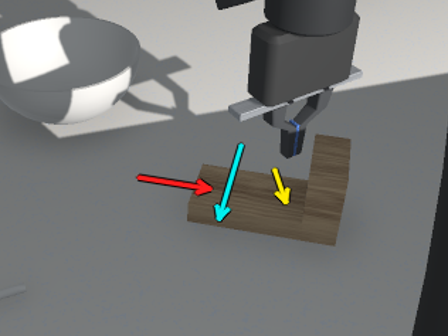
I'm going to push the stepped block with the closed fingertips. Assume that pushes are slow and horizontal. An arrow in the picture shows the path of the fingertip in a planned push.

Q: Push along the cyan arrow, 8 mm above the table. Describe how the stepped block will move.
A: It slides, and turns counterclockwise by about 40° (seen from above).

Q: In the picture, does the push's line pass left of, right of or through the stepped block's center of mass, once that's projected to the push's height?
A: Left of it

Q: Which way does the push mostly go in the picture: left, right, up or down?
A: down

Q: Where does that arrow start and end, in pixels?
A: From (241, 145) to (219, 218)
